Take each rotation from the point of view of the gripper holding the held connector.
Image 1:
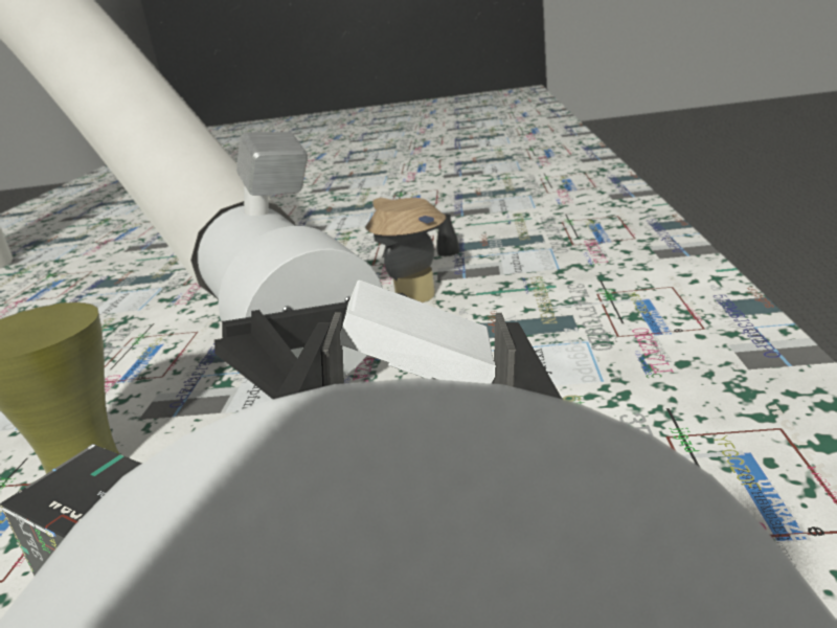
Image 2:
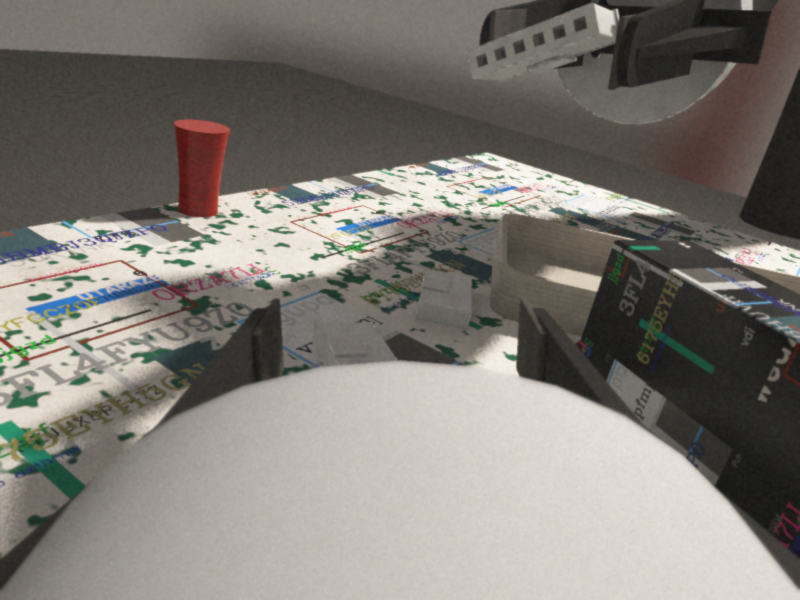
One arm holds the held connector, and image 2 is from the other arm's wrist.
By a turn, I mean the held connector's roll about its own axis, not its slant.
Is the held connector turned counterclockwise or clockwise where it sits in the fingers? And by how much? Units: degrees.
22° clockwise
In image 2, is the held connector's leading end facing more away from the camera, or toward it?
toward
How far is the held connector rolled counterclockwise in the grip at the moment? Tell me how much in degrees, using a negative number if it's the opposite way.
-22
